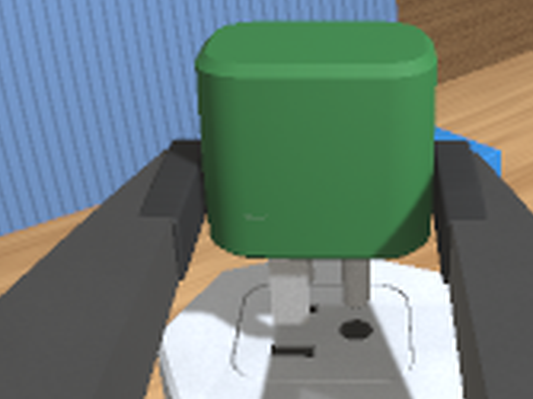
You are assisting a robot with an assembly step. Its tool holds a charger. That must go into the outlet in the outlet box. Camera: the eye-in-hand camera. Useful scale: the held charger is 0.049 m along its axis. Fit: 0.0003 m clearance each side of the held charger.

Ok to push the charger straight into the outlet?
Yes. It's lined up and straight, so push it straight in.
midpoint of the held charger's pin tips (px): (323, 301)
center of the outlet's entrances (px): (323, 329)
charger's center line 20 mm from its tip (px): (320, 206)
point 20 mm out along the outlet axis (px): (320, 238)
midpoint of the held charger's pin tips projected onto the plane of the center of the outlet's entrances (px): (323, 329)
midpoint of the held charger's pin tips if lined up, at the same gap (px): (322, 301)
